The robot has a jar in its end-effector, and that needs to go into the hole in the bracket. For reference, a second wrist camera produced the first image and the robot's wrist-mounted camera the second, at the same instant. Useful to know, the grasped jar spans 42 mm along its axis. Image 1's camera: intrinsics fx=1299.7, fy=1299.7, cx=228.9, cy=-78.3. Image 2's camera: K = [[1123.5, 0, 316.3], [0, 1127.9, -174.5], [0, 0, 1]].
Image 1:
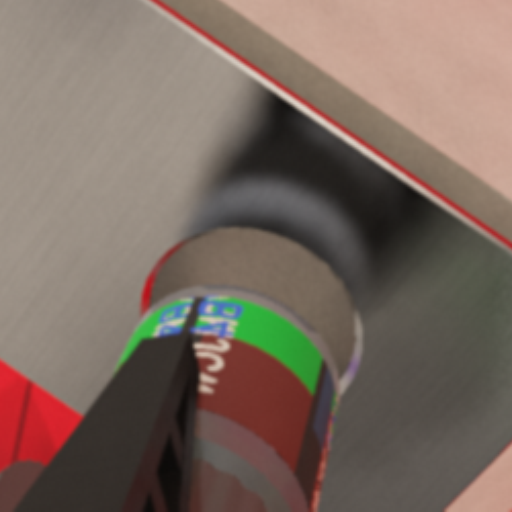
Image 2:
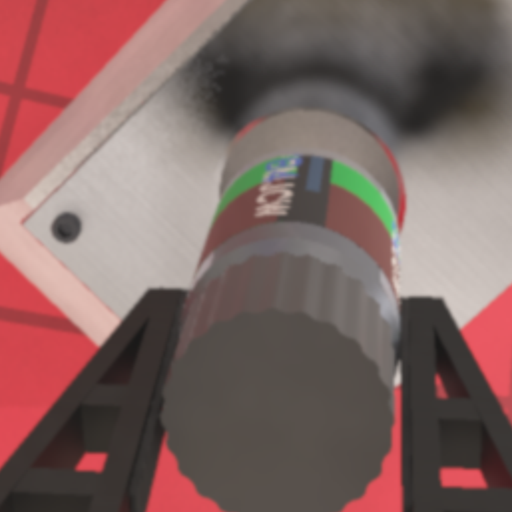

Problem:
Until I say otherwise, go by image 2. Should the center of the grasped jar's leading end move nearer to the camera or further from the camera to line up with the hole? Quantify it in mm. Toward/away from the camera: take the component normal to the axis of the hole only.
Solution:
nearer, 0.1 mm

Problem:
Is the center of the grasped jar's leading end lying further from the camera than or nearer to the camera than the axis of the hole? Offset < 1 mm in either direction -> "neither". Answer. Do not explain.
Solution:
neither

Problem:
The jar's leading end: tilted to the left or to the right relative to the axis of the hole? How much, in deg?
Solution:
0°
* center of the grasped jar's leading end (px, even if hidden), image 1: (235, 368)
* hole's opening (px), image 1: (249, 327)
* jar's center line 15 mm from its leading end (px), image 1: (207, 450)
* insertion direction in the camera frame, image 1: [0.22, -0.31, 0.93]
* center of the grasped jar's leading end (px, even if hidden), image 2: (306, 229)
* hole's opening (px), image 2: (308, 200)
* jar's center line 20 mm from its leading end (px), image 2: (294, 305)
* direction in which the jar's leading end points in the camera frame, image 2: [0.07, -0.13, 0.99]
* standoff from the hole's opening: 9.0 mm
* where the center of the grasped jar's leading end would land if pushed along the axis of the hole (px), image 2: (310, 201)
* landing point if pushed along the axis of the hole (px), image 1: (250, 325)
